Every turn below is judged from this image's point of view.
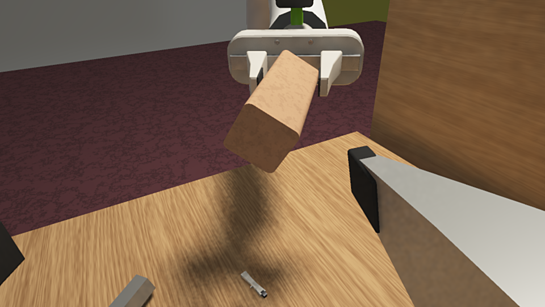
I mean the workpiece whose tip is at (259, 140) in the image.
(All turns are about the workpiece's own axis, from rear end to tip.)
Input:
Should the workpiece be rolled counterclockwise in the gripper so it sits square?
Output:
yes
